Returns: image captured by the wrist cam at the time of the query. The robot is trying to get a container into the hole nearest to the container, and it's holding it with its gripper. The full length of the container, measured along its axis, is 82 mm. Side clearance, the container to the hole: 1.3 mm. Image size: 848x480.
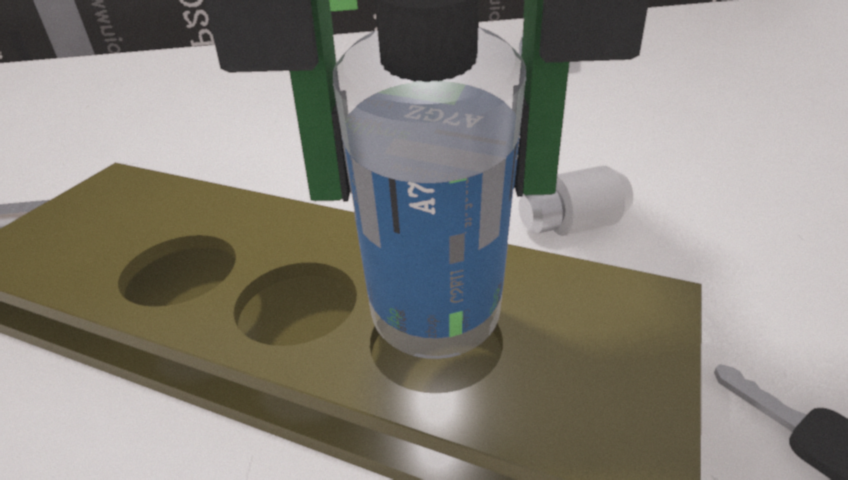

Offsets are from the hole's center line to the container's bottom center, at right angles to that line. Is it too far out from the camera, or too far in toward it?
Too far out from the camera, 1 mm.

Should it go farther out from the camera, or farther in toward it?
Farther in toward the camera, 1 mm.

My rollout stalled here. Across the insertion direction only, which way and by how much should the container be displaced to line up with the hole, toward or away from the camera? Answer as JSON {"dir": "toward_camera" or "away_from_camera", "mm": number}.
{"dir": "toward_camera", "mm": 1}

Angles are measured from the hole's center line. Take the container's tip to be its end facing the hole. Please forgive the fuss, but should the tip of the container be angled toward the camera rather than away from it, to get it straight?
Yes

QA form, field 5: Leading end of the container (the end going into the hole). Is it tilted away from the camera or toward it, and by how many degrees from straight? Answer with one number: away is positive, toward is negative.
9°

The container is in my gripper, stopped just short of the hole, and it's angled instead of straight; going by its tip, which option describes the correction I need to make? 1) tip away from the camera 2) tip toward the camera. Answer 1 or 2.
2
